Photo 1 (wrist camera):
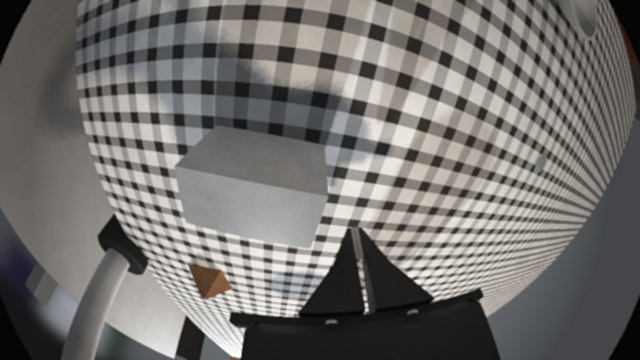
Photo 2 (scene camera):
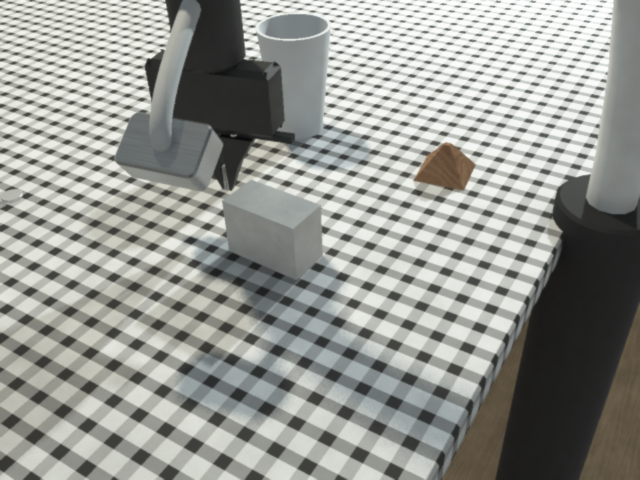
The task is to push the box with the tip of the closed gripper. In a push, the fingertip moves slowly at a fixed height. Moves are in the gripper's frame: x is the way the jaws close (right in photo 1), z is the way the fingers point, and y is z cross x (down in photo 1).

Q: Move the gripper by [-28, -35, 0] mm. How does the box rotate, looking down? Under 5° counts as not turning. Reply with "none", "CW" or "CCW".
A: CCW

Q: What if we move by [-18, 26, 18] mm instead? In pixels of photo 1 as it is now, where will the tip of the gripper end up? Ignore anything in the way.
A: [324, 236]

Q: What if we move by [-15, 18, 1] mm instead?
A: [329, 247]

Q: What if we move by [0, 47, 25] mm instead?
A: [345, 245]
